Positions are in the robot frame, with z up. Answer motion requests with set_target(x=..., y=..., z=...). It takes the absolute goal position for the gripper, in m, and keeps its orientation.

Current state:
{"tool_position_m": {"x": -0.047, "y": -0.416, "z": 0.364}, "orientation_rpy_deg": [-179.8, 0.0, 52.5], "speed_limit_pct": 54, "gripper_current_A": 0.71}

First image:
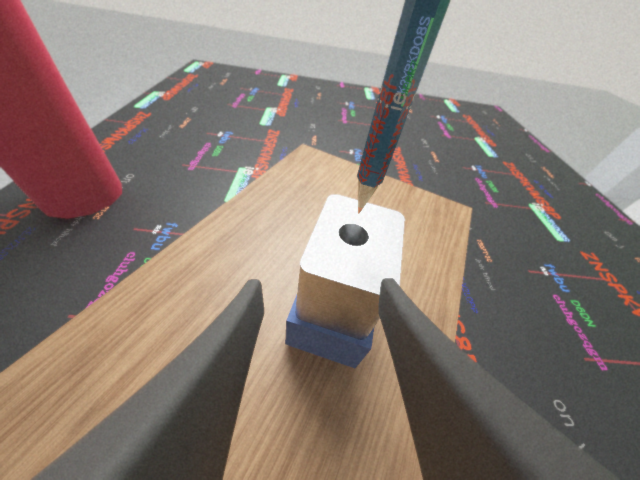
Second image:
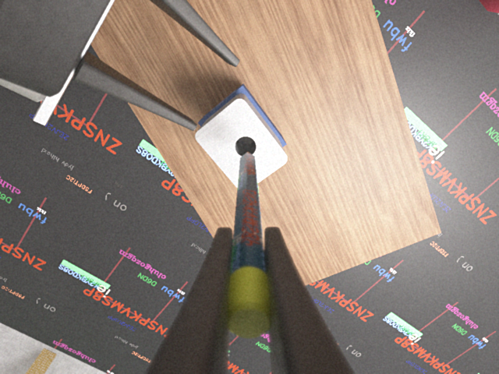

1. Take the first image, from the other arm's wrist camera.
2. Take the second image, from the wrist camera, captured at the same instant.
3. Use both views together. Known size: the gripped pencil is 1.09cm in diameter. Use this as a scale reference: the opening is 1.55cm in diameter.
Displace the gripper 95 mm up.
set_target(x=-0.047, y=-0.416, z=0.459)
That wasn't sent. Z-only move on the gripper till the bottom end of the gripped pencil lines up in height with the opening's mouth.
set_target(x=-0.047, y=-0.416, z=0.351)
